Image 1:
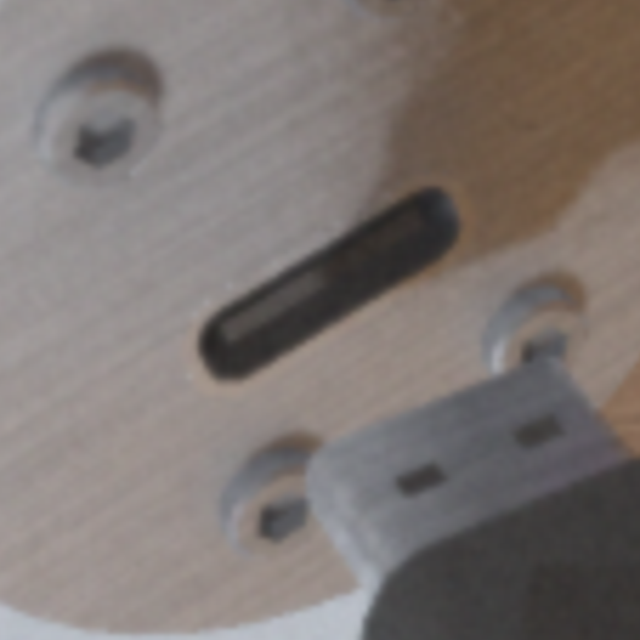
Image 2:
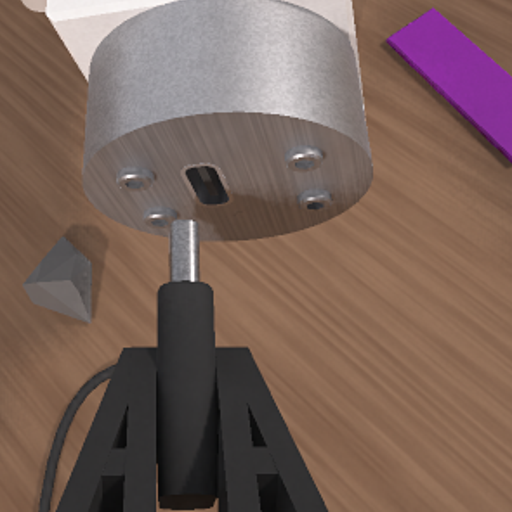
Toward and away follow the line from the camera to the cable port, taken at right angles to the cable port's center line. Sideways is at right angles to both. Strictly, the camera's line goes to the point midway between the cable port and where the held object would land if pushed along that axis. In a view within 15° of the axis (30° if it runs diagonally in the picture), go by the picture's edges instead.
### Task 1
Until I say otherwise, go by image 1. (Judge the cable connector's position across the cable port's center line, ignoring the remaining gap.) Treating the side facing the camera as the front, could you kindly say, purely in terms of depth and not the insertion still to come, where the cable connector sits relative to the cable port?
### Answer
Behind it
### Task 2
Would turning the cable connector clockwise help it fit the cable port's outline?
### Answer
No.
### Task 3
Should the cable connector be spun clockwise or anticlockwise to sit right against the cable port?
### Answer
anticlockwise
